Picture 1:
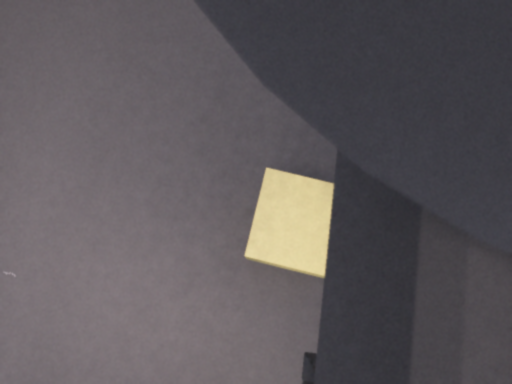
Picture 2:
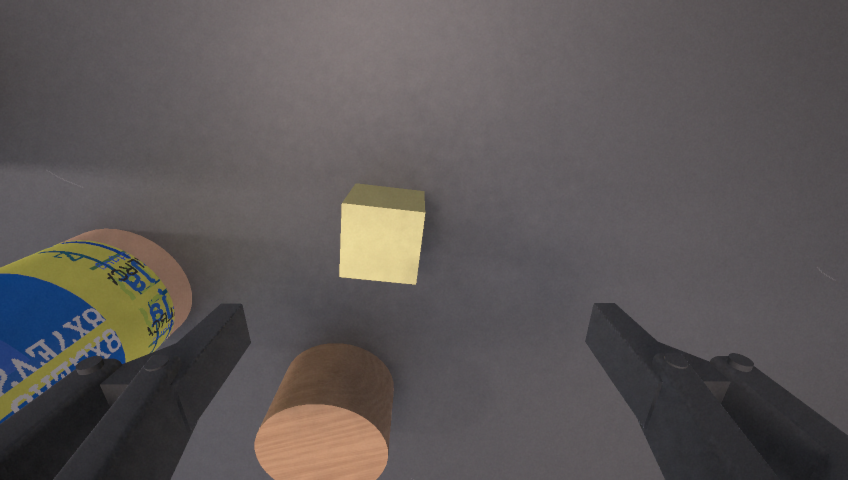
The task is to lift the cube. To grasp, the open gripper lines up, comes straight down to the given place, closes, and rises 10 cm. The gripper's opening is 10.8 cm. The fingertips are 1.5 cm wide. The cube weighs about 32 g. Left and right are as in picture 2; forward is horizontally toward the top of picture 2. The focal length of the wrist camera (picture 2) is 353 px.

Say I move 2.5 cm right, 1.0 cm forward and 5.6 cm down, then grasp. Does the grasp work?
No.
